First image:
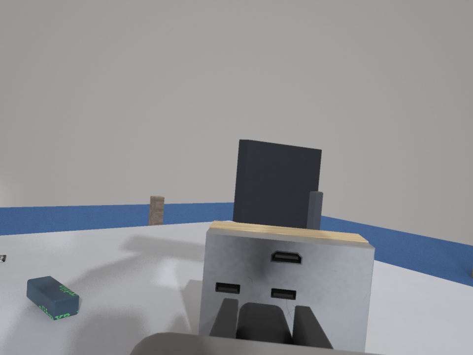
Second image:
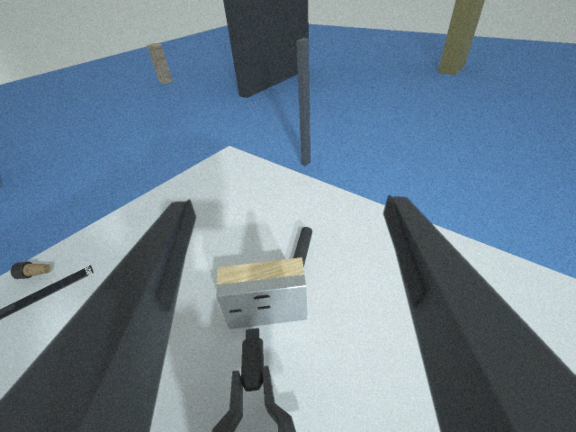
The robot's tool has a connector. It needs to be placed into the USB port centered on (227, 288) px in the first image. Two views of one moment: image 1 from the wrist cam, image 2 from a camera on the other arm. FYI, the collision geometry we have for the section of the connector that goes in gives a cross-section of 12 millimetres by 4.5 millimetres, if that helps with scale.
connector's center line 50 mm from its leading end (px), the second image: (252, 384)
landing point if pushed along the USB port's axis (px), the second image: (252, 308)
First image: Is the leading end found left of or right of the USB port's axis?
right
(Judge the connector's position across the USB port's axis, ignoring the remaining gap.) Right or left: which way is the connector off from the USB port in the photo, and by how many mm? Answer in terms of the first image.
Right, 16.6 mm
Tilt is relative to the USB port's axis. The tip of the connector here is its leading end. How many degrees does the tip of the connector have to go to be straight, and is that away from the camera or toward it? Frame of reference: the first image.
10°, toward the camera
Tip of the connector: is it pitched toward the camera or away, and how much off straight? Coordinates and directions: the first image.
Away, 10°
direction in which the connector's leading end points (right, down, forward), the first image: [0.05, 0.13, 0.99]
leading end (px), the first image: (260, 308)
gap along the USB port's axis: 22.0 mm
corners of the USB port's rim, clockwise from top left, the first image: (215, 282), (240, 284), (239, 294), (215, 291)
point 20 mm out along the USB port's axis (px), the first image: (223, 303)
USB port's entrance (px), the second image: (235, 311)
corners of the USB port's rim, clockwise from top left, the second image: (228, 310), (241, 308), (242, 311), (229, 313)
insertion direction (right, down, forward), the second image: [-0.10, -0.66, 0.75]
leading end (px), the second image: (252, 330)
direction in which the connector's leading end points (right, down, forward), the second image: [-0.09, -0.52, 0.85]
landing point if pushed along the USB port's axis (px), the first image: (261, 291)
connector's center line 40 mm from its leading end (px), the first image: (263, 336)
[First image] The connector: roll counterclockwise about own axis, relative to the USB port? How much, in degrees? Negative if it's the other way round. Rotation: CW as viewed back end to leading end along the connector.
0
